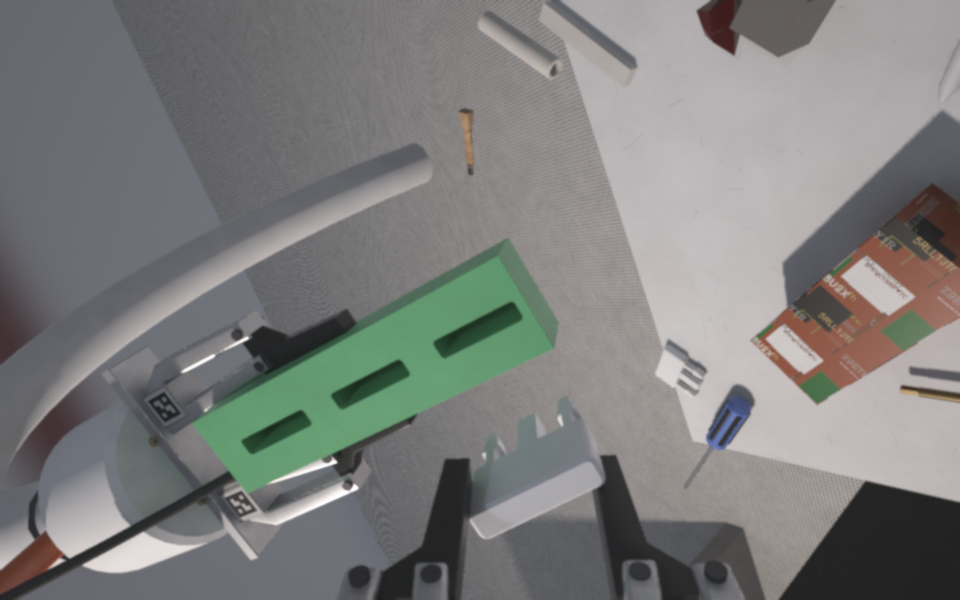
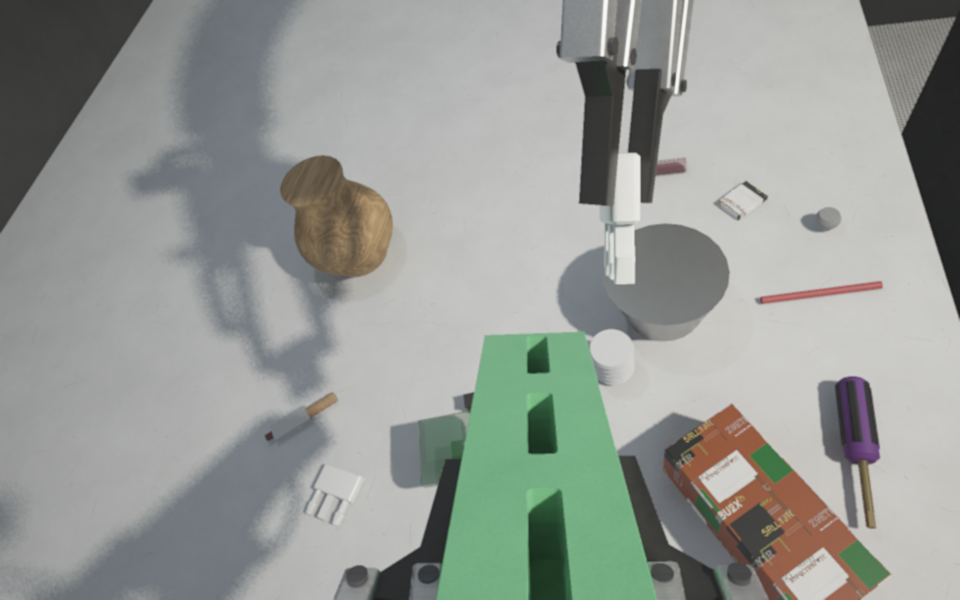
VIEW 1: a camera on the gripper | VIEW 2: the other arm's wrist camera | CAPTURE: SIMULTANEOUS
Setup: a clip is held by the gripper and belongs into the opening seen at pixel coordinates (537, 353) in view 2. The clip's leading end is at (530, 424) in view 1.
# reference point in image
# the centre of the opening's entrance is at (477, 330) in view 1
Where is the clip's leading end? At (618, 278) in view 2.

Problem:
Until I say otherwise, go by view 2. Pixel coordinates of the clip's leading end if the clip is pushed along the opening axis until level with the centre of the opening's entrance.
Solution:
(618, 342)

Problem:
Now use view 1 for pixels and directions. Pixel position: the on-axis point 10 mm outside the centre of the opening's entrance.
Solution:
(471, 342)

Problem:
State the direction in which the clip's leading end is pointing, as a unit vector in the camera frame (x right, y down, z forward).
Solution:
[0.03, -0.28, 0.96]

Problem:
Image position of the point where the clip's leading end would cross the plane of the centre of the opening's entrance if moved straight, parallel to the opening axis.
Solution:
(537, 388)

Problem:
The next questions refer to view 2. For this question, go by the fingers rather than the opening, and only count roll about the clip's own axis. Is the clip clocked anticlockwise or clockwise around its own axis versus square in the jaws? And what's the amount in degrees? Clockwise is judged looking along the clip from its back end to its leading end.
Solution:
Anticlockwise, 27°

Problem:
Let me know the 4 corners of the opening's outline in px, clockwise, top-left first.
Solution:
(526, 336), (547, 336), (550, 373), (526, 374)

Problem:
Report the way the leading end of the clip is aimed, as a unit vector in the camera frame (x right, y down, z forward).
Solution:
[0.04, 0.99, 0.14]

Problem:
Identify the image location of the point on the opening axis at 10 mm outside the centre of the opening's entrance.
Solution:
(536, 325)

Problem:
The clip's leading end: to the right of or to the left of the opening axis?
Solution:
Right

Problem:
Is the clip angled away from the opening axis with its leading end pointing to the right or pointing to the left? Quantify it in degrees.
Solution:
0°

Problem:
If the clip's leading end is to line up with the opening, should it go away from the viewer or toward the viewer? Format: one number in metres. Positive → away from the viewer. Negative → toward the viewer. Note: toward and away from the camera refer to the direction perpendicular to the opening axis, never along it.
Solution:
-0.0098

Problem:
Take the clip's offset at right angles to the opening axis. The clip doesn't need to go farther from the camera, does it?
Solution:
No, it doesn't.

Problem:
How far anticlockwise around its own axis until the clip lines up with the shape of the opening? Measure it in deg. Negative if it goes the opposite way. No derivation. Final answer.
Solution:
1

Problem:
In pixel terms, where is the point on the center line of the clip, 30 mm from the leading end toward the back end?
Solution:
(617, 188)

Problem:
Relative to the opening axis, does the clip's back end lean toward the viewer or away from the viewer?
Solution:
Away

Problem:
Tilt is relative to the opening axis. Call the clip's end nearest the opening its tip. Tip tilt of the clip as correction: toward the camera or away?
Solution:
As correction, the tip should be tilted 9° away from the camera.

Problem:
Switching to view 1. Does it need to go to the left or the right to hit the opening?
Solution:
left

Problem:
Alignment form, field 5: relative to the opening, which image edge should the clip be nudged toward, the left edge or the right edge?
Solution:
Left edge
